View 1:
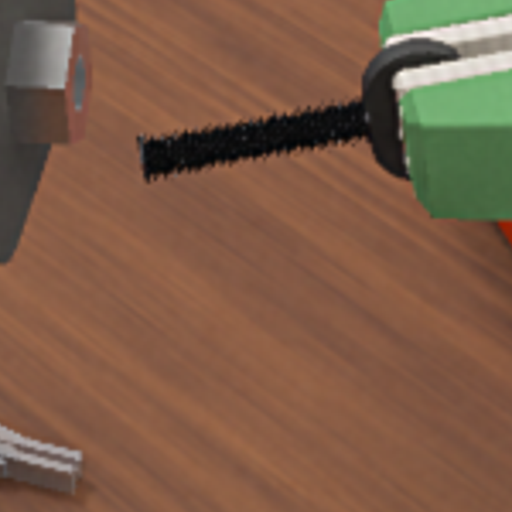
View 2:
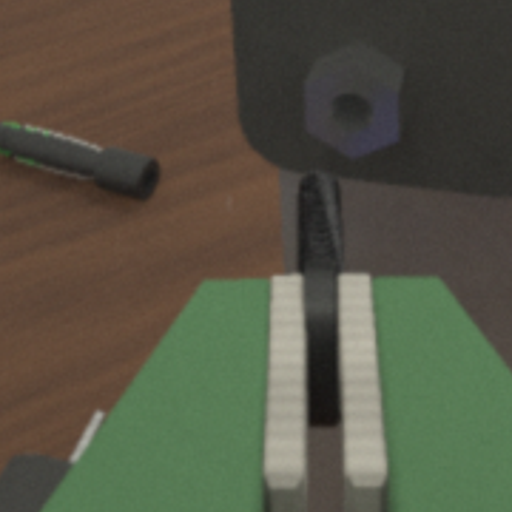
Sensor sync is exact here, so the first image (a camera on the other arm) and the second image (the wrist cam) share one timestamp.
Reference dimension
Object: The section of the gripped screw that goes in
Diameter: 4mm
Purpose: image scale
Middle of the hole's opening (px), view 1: [79, 83]
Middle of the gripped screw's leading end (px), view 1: [141, 159]
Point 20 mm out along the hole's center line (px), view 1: [338, 97]
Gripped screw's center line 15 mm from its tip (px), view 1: [332, 125]
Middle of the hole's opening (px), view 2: [351, 112]
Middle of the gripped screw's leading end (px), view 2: [319, 187]
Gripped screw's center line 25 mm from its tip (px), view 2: [322, 370]
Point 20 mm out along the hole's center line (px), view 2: [301, 253]
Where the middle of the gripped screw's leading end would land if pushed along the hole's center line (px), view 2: [330, 156]
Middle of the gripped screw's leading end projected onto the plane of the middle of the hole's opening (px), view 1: [79, 156]

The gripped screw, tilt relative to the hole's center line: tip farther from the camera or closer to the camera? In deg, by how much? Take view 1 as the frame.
Closer, 7°

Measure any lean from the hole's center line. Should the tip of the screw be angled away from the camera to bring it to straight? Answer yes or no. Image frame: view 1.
yes

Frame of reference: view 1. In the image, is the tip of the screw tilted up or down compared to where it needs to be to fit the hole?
down

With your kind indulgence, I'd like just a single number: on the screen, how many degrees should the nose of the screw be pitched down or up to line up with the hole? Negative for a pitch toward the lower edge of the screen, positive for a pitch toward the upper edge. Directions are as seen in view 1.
+13°

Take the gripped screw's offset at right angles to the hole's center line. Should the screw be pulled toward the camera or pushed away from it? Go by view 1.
pulled

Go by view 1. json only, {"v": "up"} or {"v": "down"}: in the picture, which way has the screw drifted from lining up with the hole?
{"v": "down"}

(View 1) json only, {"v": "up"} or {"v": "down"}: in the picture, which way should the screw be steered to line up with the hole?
{"v": "up"}
